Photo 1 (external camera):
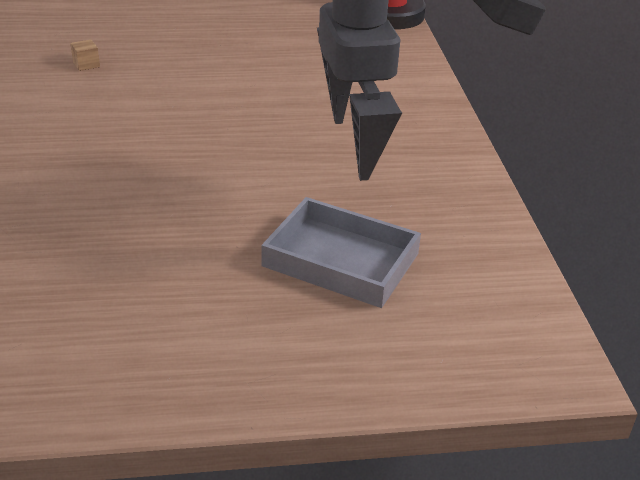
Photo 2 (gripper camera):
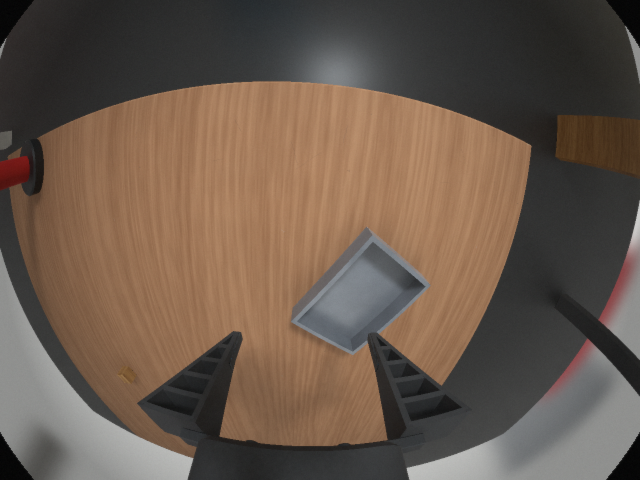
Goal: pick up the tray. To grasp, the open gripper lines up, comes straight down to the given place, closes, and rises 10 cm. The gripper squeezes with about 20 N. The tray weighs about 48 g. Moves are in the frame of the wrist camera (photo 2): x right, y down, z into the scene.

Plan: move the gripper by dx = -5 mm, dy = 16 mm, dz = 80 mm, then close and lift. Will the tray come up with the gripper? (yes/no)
yes
